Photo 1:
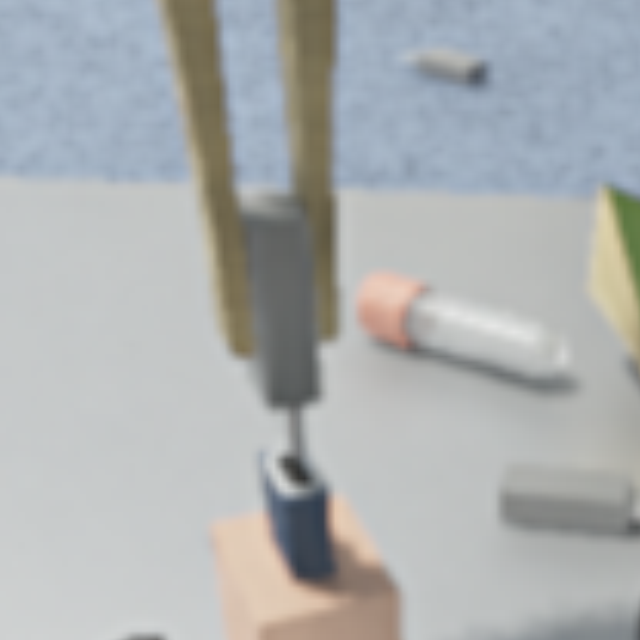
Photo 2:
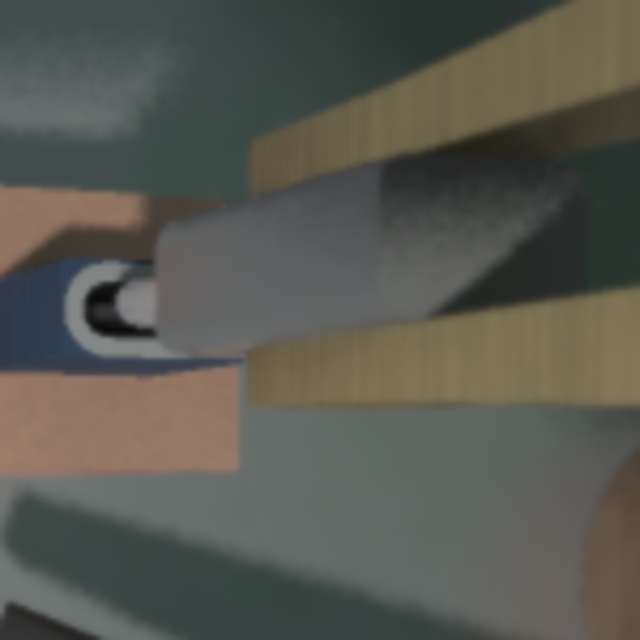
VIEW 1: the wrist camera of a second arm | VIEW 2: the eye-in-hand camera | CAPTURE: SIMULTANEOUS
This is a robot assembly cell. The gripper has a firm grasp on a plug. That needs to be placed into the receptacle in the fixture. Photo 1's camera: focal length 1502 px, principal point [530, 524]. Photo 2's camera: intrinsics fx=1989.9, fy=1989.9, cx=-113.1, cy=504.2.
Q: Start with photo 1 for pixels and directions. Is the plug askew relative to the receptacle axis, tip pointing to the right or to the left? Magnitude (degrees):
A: 0 deg

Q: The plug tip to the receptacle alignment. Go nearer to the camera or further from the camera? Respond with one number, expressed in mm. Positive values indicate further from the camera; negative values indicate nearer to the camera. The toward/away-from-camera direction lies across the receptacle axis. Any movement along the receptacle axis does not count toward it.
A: 0

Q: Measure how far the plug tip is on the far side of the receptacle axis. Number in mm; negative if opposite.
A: 0

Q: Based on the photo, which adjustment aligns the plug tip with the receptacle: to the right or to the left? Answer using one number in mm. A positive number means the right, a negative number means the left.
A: 0

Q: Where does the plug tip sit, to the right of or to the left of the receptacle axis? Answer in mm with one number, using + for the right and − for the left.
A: 0
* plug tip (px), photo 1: [290, 443]
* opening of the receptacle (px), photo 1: [293, 470]
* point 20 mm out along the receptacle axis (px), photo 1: [277, 317]
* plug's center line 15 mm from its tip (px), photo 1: [279, 327]
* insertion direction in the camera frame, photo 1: [0.00, 0.84, 0.55]
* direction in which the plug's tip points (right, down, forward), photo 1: [0.00, 0.84, 0.55]
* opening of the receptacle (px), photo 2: [155, 311]
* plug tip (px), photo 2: [184, 305]
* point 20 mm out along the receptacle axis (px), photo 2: [331, 273]
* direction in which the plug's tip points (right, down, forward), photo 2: [-0.29, 0.00, 0.96]
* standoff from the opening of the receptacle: 4 mm
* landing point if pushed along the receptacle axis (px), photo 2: [155, 311]
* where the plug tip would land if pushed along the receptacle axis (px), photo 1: [293, 470]
